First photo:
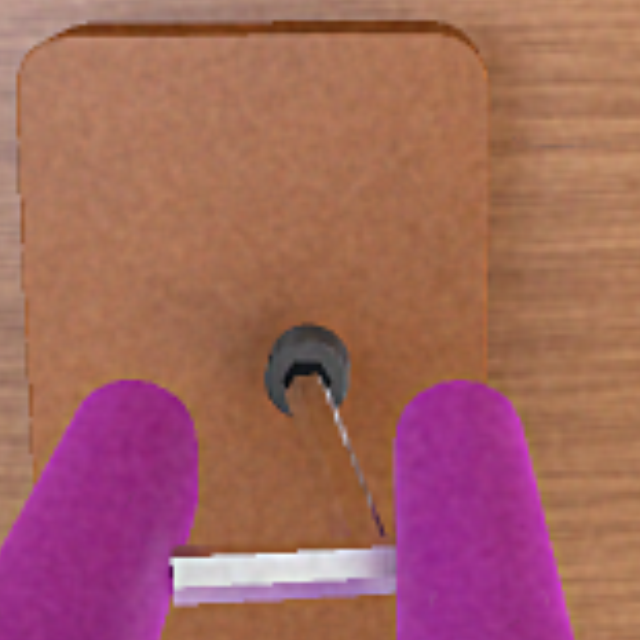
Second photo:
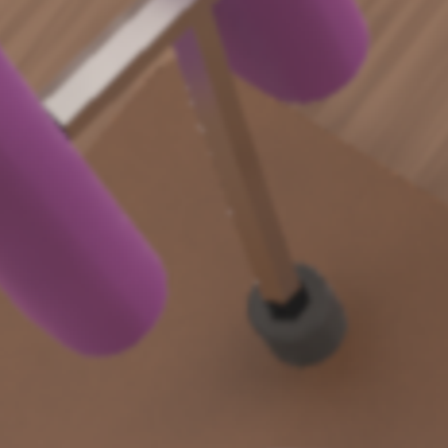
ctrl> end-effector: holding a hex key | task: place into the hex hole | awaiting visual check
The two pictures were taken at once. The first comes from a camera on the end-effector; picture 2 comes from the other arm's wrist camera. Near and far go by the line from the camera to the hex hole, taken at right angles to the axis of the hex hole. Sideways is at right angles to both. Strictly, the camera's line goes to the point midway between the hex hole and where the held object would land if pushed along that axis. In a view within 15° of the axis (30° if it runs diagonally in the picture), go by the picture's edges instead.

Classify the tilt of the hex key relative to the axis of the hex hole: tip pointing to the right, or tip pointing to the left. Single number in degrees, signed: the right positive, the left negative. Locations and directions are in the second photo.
-9
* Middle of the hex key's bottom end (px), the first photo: [306, 392]
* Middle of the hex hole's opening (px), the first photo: [306, 381]
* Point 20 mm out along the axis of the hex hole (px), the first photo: [298, 439]
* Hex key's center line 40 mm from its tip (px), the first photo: [359, 538]
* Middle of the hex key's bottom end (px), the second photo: [278, 284]
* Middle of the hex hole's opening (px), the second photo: [287, 300]
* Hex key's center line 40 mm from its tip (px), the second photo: [194, 38]
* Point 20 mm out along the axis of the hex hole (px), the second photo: [225, 211]
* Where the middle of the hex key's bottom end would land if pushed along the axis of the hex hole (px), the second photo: [289, 300]
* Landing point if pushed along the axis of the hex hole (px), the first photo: [308, 382]
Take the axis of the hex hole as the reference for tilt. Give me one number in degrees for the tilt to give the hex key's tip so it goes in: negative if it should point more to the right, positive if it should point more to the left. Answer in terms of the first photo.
-9°
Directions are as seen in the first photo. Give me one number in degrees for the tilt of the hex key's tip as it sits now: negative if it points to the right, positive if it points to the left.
+9°
